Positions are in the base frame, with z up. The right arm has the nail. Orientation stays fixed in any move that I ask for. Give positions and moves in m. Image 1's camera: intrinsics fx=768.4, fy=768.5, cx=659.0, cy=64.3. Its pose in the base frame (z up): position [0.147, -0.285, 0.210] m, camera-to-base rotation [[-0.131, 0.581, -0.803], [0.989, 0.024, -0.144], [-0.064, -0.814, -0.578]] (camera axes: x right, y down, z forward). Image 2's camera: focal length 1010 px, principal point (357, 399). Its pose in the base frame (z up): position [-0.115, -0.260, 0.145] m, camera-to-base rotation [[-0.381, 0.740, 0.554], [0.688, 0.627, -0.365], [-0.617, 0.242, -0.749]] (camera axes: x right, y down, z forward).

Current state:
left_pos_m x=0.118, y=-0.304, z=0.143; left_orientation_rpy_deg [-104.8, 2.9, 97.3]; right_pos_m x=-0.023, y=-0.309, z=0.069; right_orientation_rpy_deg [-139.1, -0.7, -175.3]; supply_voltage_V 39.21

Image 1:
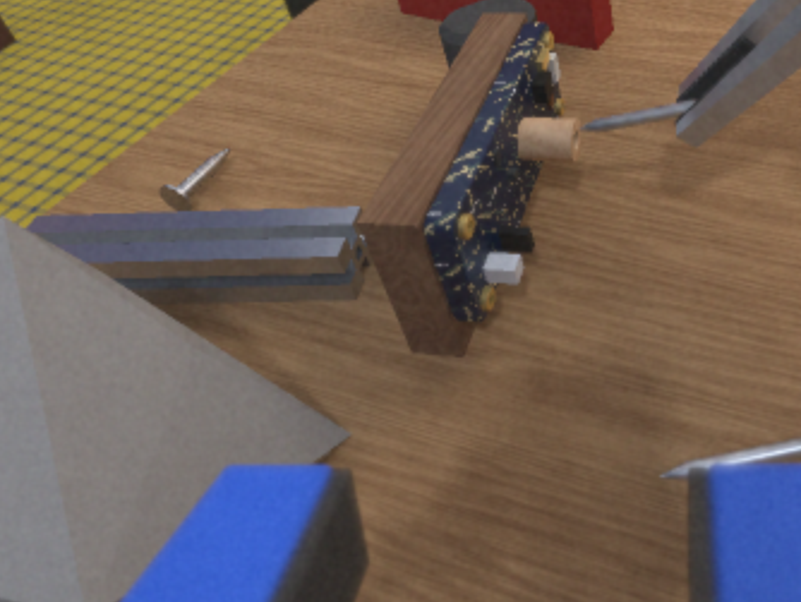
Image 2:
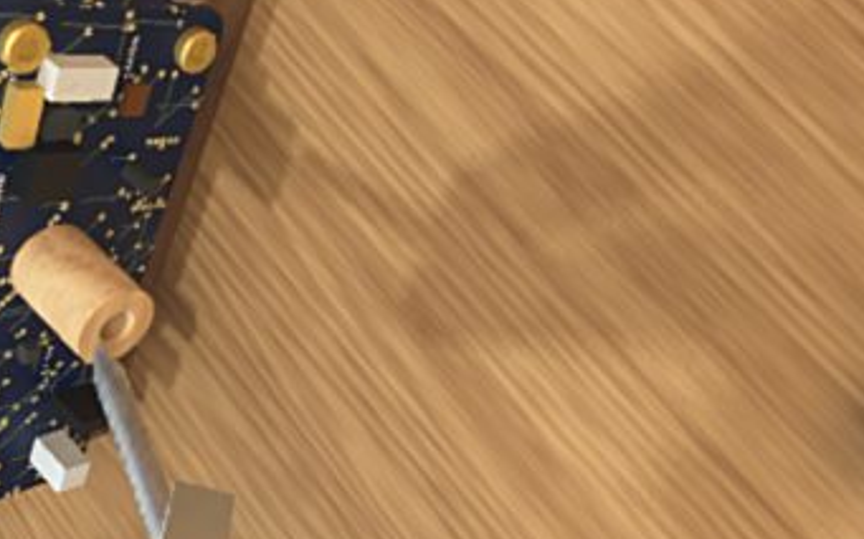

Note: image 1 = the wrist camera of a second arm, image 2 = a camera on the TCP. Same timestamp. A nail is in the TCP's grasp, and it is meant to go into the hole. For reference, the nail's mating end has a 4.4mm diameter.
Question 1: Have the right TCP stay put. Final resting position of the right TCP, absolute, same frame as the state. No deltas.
x=-0.023, y=-0.309, z=0.069
